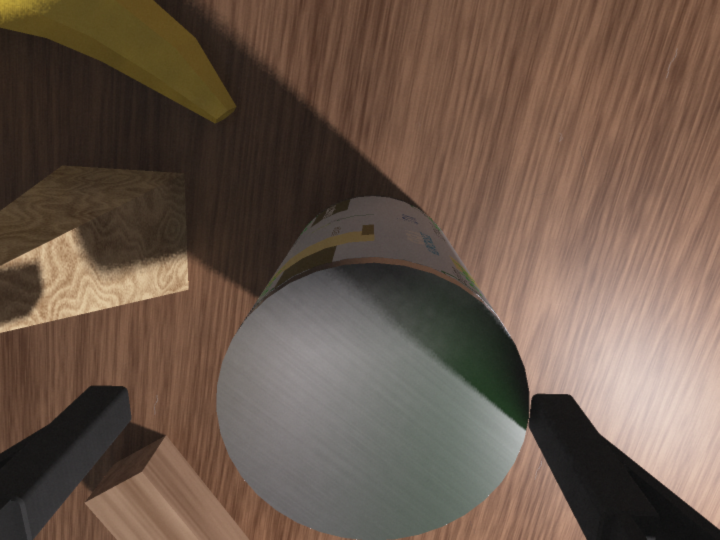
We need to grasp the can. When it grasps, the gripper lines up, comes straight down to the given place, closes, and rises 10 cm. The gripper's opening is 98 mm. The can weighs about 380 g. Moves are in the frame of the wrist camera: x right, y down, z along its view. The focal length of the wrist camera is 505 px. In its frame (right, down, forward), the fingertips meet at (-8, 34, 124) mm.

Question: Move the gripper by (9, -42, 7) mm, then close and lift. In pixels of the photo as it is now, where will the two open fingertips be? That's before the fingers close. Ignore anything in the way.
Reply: (177, 234) and (556, 239)

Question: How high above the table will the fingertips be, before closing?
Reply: 87 mm

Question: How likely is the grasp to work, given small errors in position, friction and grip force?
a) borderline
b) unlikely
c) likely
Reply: b
